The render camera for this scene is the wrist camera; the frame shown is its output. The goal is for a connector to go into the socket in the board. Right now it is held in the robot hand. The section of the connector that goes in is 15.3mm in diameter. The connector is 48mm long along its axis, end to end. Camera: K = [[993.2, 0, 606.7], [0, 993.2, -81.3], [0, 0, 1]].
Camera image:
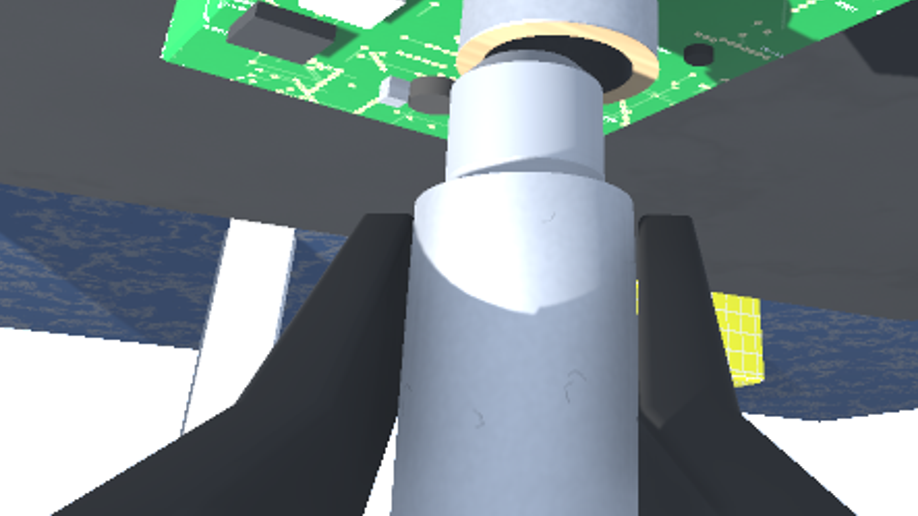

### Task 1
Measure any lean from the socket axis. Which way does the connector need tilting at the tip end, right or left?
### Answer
Right
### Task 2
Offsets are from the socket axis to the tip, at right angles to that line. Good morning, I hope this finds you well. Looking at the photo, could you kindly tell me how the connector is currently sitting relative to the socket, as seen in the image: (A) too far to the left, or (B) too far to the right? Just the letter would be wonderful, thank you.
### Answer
A
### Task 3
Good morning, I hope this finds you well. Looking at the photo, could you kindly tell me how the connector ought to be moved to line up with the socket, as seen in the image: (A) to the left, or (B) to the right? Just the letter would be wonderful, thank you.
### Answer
B
